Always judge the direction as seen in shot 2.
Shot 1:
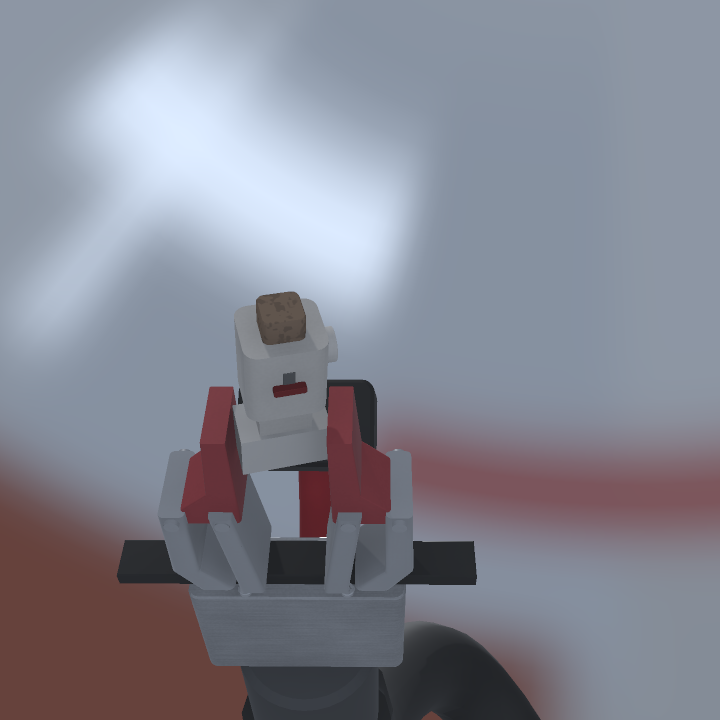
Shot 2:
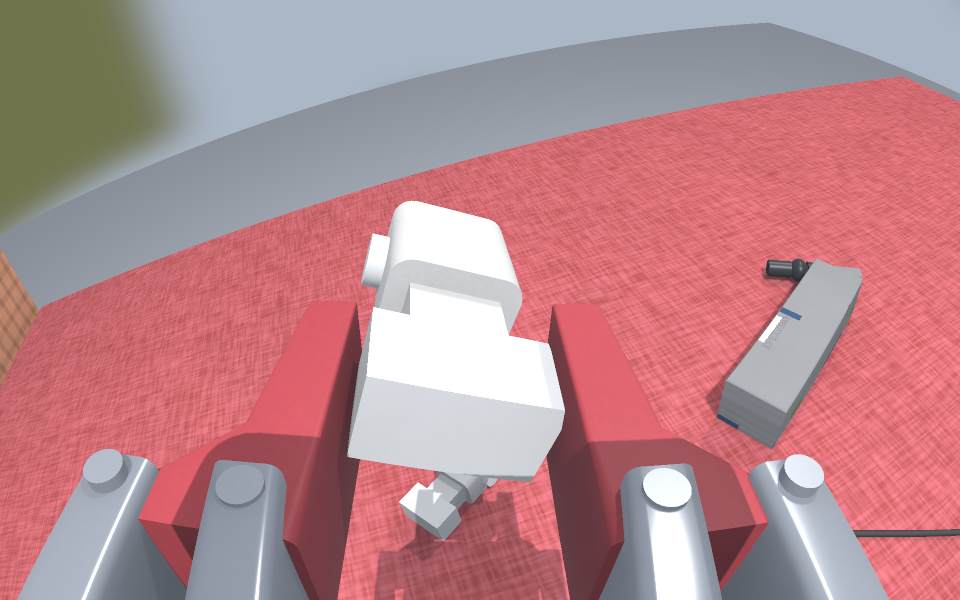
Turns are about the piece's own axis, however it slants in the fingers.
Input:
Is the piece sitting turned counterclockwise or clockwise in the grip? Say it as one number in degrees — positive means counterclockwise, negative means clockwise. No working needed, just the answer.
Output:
-16
